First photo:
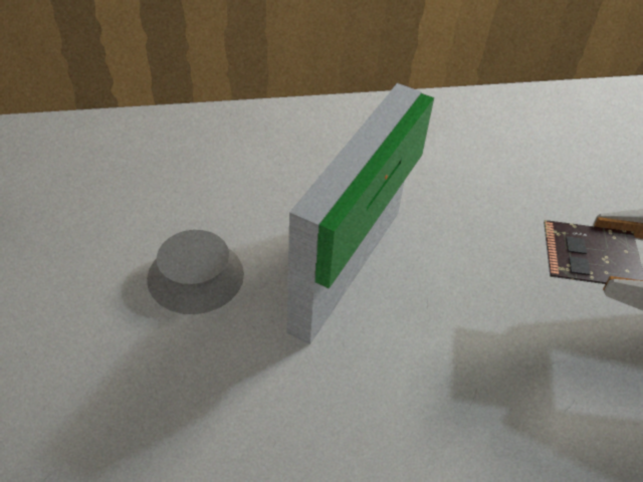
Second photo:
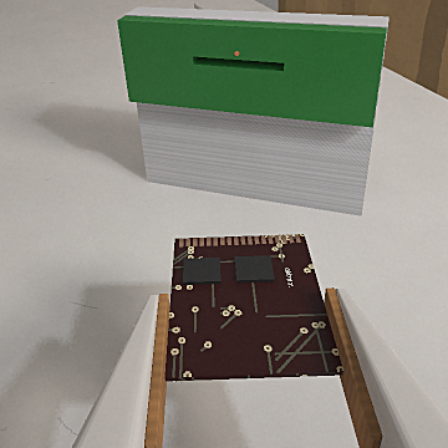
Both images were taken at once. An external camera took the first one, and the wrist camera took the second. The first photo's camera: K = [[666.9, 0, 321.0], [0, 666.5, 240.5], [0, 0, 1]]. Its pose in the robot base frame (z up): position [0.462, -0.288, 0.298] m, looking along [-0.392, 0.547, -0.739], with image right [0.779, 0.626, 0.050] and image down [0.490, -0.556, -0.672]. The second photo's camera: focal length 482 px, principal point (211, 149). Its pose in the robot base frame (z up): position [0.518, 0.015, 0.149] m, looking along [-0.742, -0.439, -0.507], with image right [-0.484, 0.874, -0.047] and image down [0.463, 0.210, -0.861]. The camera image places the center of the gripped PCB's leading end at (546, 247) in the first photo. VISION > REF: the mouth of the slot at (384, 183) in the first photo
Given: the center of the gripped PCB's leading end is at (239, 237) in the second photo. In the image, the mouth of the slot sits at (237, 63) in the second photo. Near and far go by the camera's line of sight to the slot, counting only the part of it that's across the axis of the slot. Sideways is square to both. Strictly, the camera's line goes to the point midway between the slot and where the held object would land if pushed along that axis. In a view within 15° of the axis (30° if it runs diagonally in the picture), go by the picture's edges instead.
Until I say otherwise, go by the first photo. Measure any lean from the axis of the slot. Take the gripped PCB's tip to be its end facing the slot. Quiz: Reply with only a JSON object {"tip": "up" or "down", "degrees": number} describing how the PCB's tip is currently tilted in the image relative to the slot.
{"tip": "down", "degrees": 14}
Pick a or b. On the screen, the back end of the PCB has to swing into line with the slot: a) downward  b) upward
a
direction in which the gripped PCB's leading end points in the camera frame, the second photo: [-0.02, -0.49, 0.87]
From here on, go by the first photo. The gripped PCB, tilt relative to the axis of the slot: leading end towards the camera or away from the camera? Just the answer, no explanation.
towards
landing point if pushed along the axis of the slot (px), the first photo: (398, 188)
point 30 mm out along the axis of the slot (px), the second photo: (214, 91)
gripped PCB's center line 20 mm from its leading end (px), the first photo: (587, 252)
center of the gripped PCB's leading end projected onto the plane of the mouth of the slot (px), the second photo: (291, 116)
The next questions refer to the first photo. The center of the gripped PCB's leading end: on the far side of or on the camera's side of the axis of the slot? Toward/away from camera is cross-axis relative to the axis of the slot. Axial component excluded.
far side
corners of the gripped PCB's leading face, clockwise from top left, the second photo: (175, 238), (303, 233), (303, 237), (175, 242)
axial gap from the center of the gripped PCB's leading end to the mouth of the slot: 82.1 mm
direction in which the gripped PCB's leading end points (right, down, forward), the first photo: [-0.99, -0.13, 0.08]
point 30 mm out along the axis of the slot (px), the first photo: (441, 206)
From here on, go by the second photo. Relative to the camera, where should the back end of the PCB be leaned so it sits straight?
Away from the camera
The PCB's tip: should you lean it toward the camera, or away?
toward
